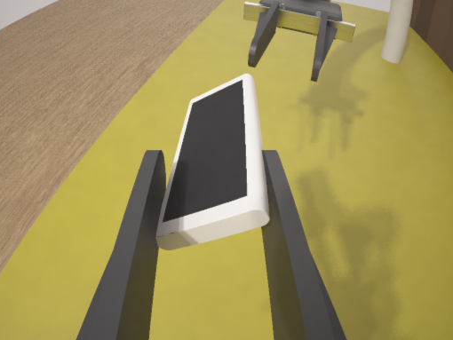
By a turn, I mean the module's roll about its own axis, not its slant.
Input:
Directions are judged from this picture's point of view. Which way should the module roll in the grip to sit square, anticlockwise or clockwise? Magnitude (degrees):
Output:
clockwise, 29.9°
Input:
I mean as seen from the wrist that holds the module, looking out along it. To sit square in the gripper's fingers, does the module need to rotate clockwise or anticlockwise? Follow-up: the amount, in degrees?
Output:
clockwise, 29.9°
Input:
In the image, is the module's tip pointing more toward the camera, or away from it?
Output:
away
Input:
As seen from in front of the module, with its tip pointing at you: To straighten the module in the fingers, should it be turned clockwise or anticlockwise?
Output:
anticlockwise
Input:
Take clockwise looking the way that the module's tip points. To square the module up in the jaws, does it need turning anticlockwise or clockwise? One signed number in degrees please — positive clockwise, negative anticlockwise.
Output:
+29.9
